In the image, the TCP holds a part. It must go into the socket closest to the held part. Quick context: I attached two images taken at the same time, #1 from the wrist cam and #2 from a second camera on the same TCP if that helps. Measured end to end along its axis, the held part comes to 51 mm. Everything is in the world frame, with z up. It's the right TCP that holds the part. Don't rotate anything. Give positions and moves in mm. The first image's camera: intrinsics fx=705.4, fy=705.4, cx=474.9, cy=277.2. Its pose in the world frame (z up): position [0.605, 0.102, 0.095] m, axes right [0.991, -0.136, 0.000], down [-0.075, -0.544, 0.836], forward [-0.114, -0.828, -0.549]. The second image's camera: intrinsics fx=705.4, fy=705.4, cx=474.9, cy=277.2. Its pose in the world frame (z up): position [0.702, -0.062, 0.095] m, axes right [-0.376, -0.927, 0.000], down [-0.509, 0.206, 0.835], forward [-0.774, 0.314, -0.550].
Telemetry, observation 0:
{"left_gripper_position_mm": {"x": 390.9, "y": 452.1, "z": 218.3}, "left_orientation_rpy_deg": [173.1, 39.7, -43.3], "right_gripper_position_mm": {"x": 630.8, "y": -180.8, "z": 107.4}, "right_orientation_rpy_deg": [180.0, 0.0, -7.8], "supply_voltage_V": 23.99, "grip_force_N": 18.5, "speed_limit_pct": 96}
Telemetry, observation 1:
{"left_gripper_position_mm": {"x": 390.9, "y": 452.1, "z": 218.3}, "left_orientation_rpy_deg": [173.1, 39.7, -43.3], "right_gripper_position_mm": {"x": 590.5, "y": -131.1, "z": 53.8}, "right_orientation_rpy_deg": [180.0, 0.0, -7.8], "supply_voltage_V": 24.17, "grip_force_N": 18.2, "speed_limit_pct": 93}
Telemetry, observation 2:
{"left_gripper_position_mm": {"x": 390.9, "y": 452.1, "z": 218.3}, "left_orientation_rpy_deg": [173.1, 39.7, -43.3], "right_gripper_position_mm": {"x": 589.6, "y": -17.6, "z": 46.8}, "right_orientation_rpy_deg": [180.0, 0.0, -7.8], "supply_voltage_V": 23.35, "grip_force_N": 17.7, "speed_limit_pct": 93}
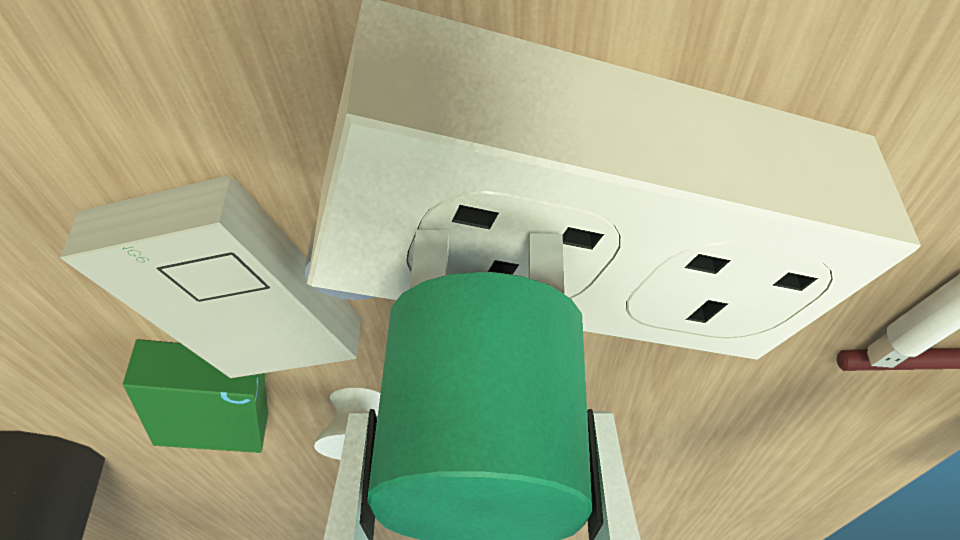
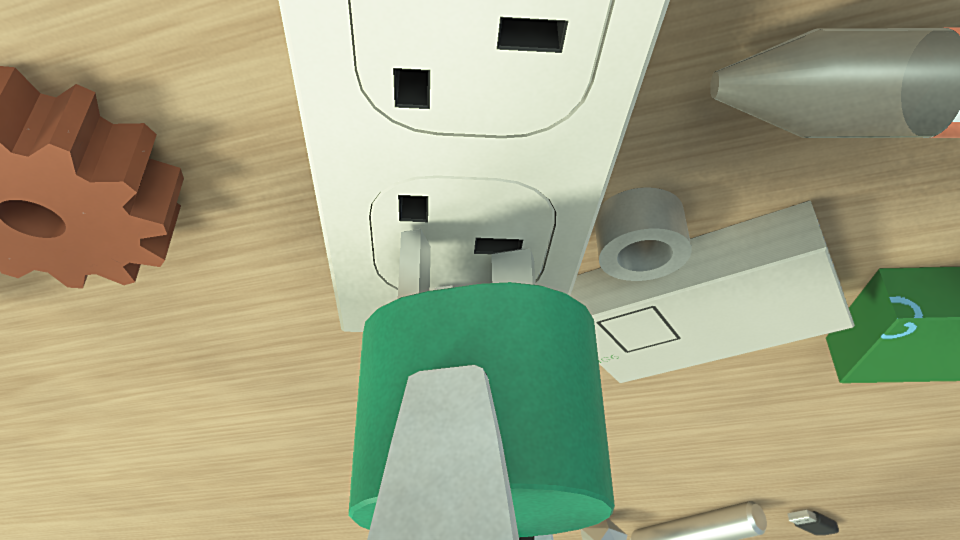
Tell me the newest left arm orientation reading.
[173.1, 39.7, -43.3]
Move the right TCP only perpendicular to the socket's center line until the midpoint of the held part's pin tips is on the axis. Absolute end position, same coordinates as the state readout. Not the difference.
{"x": 594.6, "y": -16.2, "z": 46.8}
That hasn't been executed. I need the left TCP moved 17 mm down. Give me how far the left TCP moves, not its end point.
{"x": 0.0, "y": 0.0, "z": -17.0}
